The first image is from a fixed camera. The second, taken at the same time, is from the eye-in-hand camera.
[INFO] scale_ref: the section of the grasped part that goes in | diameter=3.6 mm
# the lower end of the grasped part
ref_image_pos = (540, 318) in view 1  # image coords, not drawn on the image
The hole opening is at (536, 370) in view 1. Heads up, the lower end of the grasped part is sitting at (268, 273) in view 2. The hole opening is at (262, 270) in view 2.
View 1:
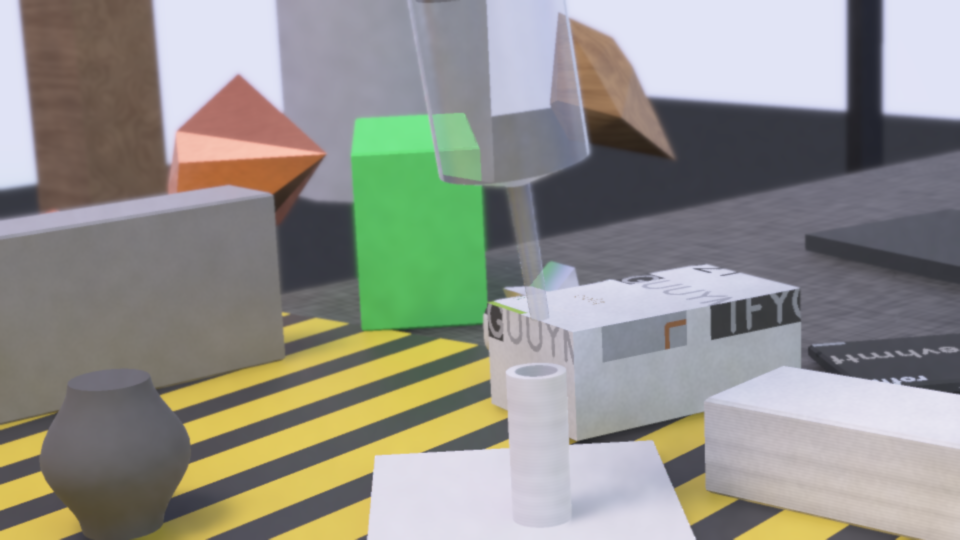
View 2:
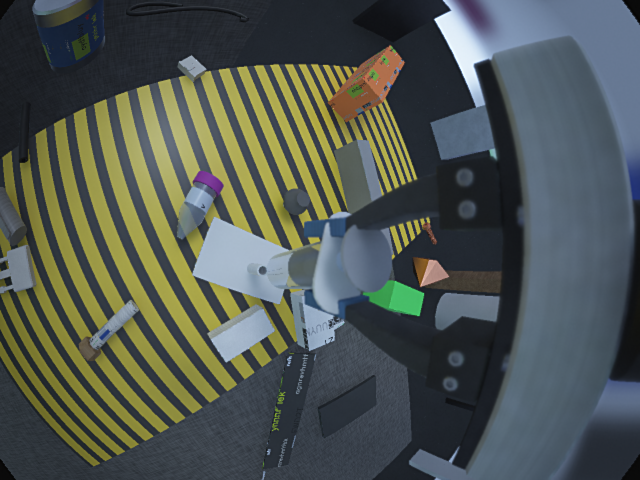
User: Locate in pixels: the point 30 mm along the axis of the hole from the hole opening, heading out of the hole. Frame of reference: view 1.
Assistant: (528, 174)

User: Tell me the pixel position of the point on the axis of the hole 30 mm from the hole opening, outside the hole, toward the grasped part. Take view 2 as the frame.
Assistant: (280, 273)

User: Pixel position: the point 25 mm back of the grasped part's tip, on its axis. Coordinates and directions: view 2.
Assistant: (283, 270)

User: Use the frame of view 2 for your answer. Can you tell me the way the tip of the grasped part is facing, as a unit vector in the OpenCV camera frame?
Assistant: [-0.57, 0.18, 0.80]

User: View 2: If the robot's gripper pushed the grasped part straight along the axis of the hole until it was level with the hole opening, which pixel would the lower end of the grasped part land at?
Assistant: (263, 272)

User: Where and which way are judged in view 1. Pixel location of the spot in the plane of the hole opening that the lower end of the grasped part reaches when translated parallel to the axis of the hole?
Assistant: (542, 368)

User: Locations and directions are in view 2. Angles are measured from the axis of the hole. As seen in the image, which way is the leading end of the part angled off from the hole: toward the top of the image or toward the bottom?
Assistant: bottom

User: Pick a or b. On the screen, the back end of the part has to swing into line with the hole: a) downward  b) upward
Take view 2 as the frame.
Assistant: a

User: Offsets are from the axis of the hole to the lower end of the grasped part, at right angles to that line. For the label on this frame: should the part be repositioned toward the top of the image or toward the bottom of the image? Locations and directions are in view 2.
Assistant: Top

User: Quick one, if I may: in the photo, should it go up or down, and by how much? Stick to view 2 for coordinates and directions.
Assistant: Up, 1.2 mm

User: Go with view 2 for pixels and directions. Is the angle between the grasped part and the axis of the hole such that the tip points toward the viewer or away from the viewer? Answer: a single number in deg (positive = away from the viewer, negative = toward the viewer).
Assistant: 2

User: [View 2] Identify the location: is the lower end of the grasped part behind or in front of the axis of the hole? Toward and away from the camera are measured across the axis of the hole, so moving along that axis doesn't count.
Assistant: Behind

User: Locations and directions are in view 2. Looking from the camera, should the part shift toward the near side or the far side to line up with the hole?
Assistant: Near side

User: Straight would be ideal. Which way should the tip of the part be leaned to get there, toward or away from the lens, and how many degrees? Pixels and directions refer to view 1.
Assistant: Toward the lens, 4°

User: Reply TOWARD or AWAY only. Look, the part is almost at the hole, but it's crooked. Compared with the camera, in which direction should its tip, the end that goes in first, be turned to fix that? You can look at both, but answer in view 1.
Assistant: TOWARD

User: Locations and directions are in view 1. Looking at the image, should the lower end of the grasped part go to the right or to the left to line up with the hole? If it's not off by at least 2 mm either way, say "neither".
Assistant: neither

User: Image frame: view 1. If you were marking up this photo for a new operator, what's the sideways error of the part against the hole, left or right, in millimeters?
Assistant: Right, 0.9 mm
